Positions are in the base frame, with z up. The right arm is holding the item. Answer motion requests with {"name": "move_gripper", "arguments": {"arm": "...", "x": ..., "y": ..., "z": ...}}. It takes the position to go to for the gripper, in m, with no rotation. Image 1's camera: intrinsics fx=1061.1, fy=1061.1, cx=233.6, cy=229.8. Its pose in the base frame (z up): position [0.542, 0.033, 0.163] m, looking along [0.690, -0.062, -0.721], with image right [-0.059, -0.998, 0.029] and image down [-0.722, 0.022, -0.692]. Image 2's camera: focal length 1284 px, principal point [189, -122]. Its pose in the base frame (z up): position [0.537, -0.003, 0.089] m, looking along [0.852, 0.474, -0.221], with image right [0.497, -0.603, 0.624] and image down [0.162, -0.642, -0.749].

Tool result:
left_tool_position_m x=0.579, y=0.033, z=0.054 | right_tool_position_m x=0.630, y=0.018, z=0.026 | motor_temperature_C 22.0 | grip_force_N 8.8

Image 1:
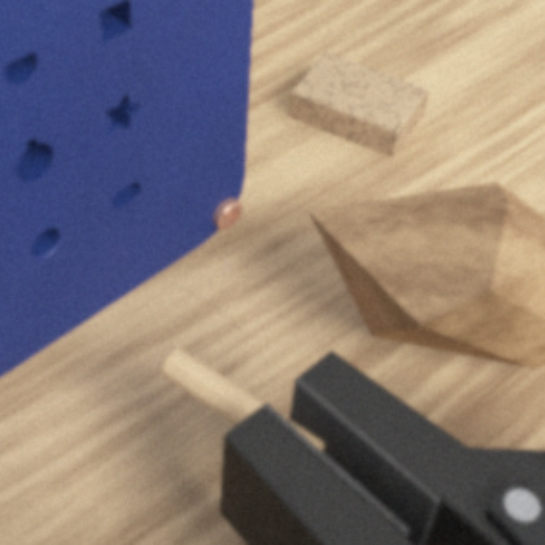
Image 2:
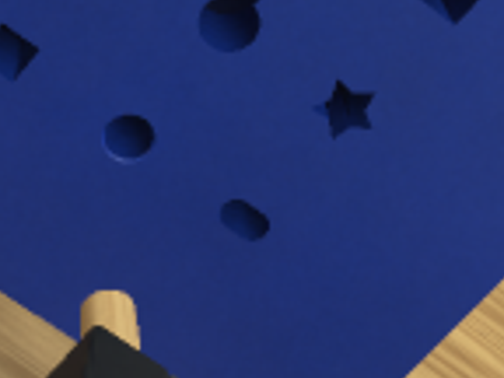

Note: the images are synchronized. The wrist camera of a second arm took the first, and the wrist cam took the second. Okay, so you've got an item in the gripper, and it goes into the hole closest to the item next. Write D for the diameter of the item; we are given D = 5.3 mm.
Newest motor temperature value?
22.0 C
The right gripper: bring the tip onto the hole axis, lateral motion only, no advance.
{"name": "move_gripper", "arguments": {"arm": "right", "x": 0.630, "y": 0.018, "z": 0.027}}
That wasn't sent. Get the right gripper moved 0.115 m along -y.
{"name": "move_gripper", "arguments": {"arm": "right", "x": 0.630, "y": -0.097, "z": 0.026}}
